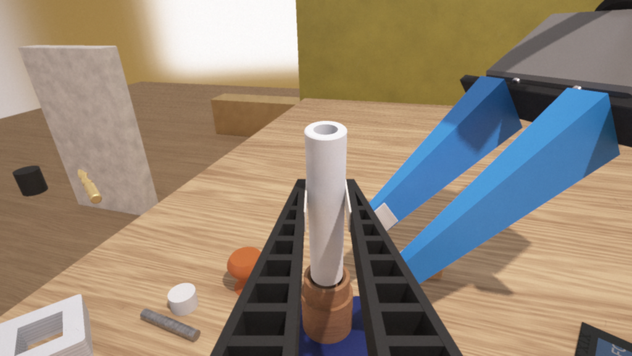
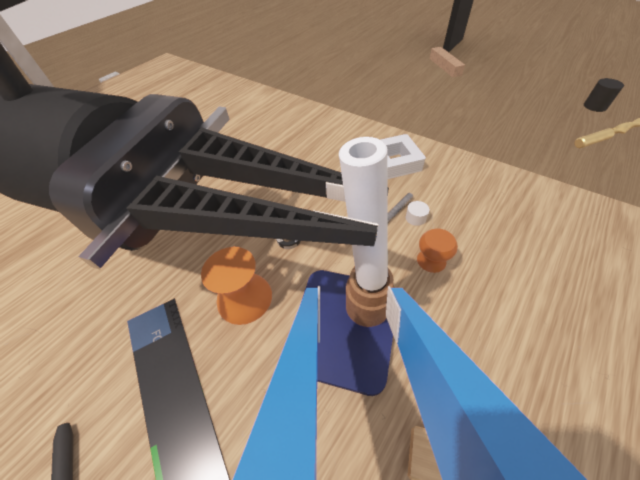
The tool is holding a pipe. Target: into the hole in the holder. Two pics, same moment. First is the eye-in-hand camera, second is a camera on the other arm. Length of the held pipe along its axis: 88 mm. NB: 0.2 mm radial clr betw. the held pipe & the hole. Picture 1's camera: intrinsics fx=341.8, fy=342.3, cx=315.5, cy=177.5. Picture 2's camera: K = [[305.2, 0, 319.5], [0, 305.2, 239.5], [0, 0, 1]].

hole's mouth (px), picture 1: (326, 274)
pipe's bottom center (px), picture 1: (326, 273)
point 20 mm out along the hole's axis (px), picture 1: (326, 246)
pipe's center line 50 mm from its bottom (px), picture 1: (326, 201)
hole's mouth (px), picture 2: (371, 278)
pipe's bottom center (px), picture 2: (371, 277)
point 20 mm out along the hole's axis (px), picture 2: (374, 259)
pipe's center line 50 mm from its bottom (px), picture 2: (367, 219)
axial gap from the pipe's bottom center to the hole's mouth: 1.2 mm
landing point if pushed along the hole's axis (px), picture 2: (371, 278)
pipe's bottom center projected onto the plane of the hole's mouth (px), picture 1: (326, 274)
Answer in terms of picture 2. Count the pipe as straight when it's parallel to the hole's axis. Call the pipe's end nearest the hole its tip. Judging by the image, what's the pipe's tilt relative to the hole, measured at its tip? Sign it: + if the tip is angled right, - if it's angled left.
7°
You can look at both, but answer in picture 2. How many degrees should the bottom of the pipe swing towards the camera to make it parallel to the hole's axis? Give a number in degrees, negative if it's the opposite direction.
-1
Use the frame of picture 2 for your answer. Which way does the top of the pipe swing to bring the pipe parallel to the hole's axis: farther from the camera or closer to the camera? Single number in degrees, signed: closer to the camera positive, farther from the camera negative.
1
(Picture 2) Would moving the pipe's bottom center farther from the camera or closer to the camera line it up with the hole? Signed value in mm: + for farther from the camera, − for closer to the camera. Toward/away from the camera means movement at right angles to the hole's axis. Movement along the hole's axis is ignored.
0.0
